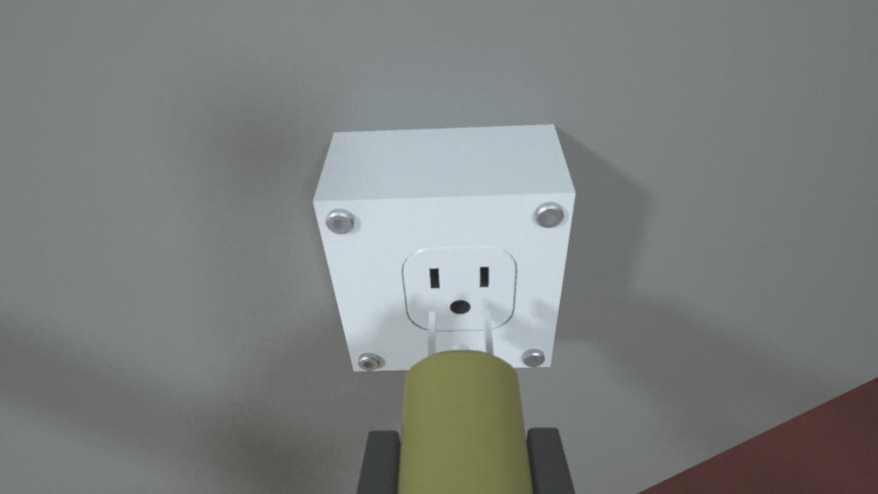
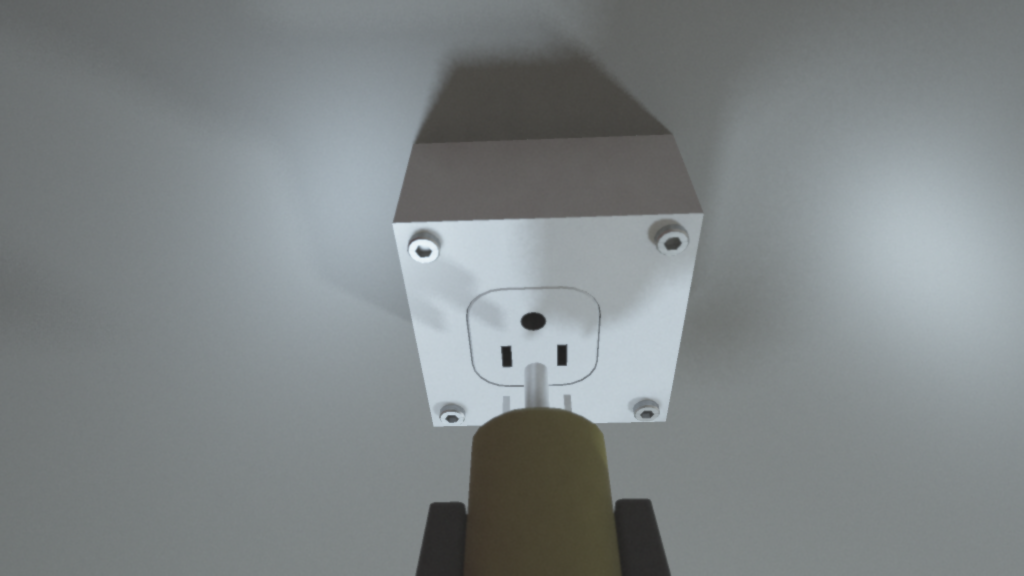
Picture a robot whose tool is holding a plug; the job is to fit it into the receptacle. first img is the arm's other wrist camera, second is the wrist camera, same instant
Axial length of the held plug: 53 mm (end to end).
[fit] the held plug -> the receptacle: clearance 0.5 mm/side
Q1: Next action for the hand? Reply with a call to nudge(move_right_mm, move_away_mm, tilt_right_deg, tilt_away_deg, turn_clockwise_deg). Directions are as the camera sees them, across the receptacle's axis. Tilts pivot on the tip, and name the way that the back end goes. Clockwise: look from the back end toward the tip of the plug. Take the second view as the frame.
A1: nudge(-0.3, 0.1, 0, 0, 0)
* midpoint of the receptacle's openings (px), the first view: [459, 291]
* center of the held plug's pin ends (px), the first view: [460, 333]
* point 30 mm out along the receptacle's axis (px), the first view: [462, 389]
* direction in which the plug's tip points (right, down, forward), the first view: [0.01, -0.65, 0.76]
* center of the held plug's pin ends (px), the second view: [536, 387]
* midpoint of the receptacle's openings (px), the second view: [533, 340]
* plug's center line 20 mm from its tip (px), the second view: [538, 471]
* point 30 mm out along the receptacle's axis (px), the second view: [536, 454]
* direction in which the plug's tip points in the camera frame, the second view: [0.01, -0.65, 0.76]
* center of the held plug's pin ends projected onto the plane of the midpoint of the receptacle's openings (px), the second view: [535, 340]
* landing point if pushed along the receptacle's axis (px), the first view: [458, 292]
